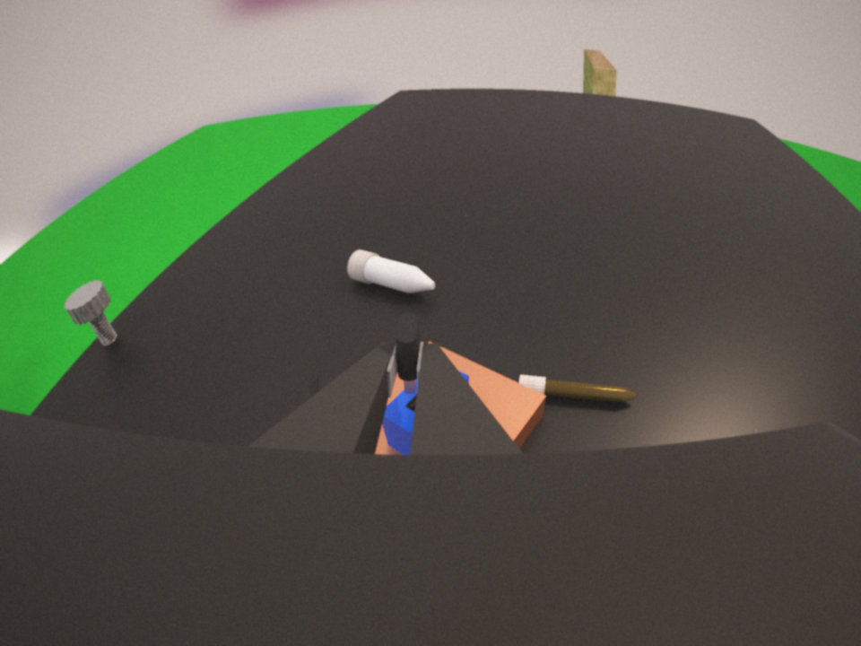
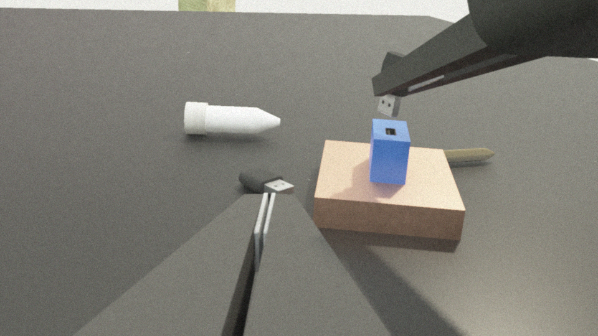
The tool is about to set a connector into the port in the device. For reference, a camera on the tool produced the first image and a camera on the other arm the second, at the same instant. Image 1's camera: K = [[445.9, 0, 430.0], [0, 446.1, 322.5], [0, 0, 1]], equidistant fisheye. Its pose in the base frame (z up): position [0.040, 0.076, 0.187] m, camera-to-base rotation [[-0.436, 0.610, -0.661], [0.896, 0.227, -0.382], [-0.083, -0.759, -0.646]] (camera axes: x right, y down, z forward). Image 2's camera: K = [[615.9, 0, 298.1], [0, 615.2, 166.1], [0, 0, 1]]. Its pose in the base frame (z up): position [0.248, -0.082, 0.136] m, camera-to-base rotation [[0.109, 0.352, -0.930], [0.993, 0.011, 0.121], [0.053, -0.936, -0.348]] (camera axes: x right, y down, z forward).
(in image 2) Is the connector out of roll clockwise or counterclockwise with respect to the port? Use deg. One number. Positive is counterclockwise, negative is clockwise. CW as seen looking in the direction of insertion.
37
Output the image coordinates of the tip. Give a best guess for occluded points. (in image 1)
(410, 382)
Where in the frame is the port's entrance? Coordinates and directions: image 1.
(419, 399)
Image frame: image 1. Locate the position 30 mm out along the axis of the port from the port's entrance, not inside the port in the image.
(411, 349)
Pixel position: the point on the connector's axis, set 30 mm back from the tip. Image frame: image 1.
(407, 331)
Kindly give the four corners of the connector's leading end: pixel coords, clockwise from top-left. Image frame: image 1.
(405, 371), (416, 371), (415, 394), (404, 393)
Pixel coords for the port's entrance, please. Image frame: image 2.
(390, 131)
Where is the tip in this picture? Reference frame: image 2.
(387, 113)
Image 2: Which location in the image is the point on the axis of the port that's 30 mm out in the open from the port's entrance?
(396, 76)
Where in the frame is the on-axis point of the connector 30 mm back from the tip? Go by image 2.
(399, 58)
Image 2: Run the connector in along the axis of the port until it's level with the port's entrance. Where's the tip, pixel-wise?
(385, 131)
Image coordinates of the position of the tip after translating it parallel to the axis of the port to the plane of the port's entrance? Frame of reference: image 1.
(413, 397)
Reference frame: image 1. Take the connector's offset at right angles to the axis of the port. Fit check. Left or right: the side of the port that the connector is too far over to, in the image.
Left
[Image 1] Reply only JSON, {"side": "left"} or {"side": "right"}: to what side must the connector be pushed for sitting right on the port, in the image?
{"side": "right"}
